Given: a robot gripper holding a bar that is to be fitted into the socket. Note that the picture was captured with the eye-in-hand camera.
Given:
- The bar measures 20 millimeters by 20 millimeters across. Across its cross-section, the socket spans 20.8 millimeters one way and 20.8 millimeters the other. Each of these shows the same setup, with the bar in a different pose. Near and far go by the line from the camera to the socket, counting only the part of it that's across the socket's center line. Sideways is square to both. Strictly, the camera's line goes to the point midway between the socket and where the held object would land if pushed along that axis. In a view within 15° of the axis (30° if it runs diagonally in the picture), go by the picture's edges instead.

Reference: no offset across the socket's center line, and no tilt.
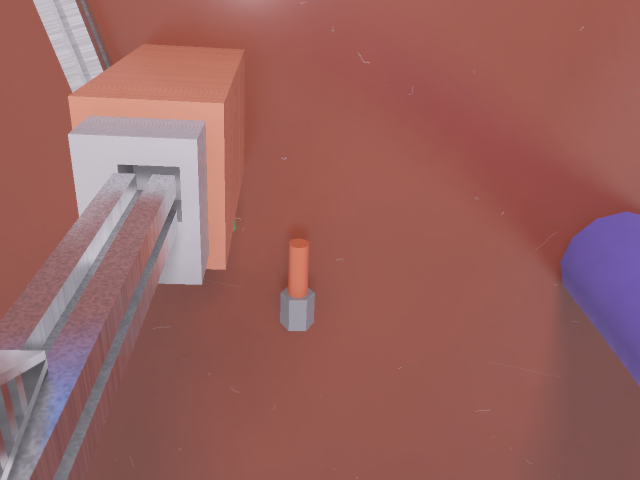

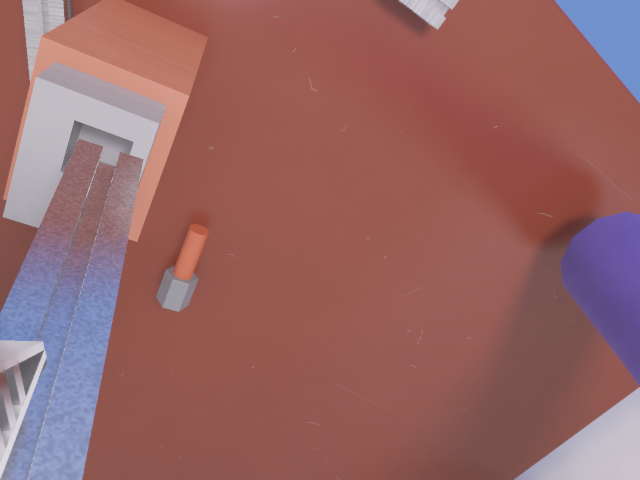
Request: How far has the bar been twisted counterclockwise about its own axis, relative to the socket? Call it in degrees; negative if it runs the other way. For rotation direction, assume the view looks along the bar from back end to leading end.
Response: 0
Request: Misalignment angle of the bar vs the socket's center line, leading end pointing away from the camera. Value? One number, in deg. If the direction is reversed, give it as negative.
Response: 0
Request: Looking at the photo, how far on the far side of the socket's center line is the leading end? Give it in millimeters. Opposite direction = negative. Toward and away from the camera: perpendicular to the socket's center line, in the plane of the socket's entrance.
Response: -6
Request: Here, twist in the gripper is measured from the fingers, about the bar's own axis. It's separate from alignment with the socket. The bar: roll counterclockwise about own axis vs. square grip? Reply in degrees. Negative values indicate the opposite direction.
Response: -20
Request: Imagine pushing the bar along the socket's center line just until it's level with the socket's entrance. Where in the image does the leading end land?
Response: (117, 150)
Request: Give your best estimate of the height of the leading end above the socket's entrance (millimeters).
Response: 23 mm

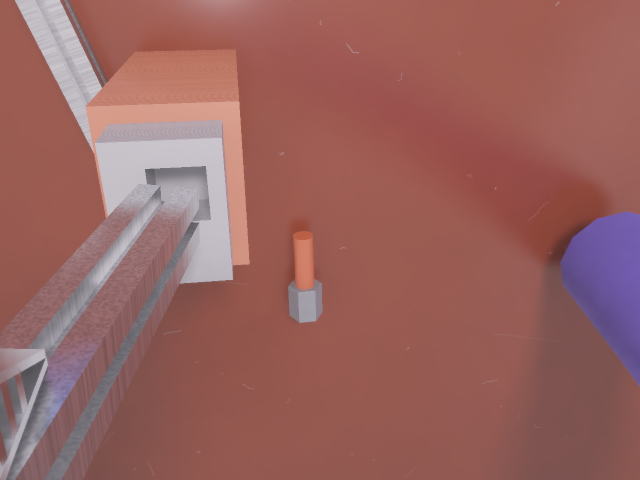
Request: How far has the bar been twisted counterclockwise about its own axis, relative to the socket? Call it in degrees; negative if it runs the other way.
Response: -4
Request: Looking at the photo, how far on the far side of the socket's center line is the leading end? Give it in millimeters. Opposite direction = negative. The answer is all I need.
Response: 3
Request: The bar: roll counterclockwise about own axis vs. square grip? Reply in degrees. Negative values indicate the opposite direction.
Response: 0
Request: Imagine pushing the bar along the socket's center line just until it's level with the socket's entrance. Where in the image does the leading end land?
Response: (172, 201)
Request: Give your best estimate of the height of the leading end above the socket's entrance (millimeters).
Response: 11 mm

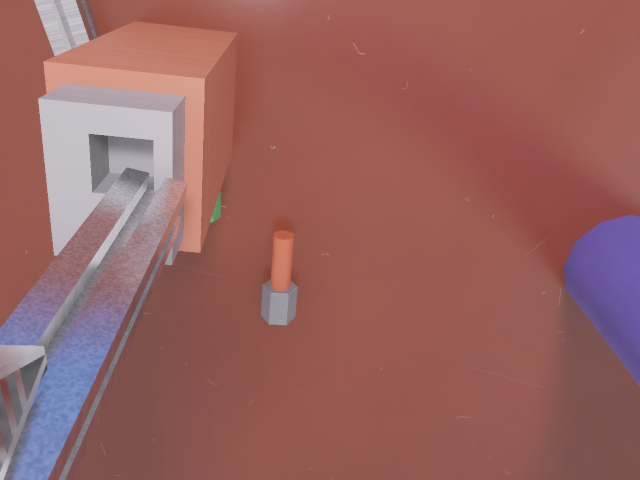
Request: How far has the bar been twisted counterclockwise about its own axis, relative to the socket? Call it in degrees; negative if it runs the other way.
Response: -10
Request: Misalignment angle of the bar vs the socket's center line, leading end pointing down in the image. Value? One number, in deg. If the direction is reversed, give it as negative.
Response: 0
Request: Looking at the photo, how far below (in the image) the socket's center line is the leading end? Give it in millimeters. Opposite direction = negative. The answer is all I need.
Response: 11
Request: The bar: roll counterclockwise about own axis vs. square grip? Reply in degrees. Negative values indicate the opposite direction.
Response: -13
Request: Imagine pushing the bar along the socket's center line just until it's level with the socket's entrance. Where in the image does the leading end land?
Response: (155, 196)
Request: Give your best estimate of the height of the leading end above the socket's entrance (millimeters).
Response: 5 mm

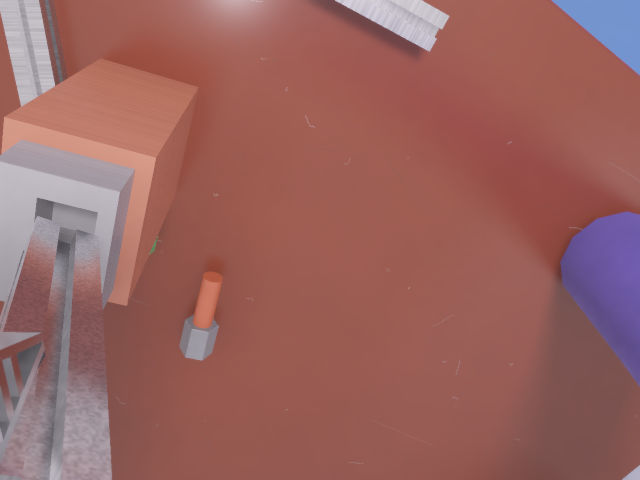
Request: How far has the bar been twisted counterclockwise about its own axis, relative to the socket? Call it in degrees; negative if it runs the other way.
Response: -12
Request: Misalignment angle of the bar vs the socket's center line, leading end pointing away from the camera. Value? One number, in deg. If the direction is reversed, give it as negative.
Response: 18
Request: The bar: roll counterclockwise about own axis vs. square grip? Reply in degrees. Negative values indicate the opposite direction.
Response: -27
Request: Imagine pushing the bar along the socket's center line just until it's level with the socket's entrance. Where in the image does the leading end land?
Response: (72, 233)
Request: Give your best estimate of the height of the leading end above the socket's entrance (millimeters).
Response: 15 mm

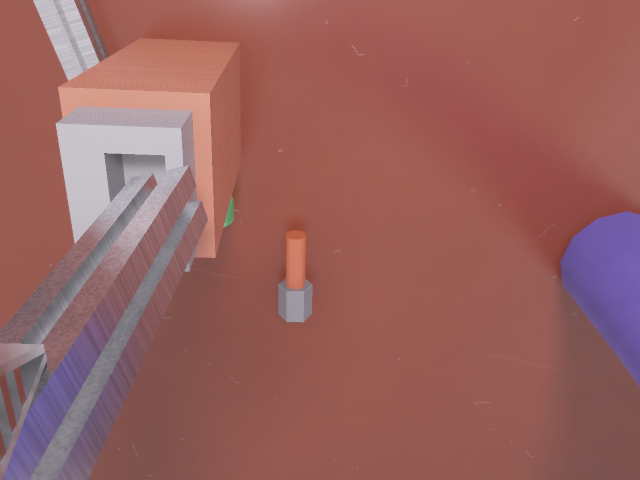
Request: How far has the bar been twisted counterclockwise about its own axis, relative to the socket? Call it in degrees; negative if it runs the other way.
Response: 16
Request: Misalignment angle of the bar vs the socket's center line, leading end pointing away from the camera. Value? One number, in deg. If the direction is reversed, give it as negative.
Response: -3
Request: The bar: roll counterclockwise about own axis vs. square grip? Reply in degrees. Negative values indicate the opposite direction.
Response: 16
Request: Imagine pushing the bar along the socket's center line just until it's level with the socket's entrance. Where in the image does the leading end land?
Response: (178, 183)
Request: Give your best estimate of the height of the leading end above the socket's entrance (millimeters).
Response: 14 mm

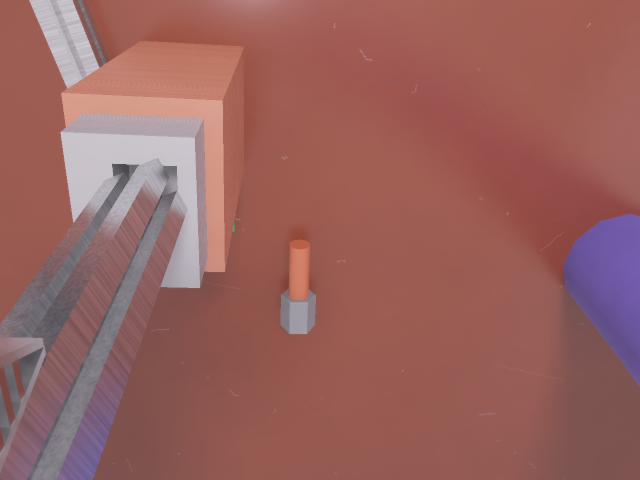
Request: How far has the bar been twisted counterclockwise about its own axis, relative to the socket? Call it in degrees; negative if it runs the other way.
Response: 26
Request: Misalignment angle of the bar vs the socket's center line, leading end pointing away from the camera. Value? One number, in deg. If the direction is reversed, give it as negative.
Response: -1
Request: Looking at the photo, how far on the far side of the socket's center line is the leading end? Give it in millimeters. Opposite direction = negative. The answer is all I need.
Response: 0
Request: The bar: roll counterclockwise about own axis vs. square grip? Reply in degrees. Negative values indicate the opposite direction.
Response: 26
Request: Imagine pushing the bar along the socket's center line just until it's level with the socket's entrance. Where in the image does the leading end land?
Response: (147, 194)
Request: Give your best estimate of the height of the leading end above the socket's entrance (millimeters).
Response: 1 mm

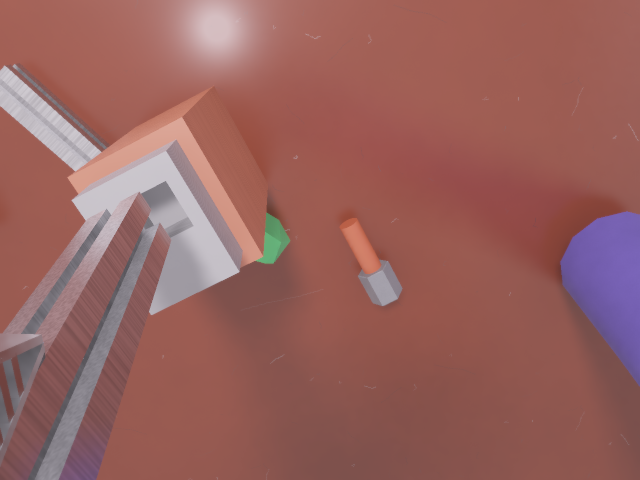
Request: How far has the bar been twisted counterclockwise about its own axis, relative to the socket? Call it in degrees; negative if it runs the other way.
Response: 0
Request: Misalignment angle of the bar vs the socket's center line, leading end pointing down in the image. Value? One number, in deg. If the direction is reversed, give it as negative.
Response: -1
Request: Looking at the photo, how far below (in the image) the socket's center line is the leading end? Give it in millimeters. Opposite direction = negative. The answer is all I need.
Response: -5
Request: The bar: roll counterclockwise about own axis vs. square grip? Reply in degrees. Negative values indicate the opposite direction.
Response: 29
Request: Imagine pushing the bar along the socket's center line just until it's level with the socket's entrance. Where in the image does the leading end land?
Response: (148, 204)
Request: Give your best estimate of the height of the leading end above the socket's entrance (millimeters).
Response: 29 mm
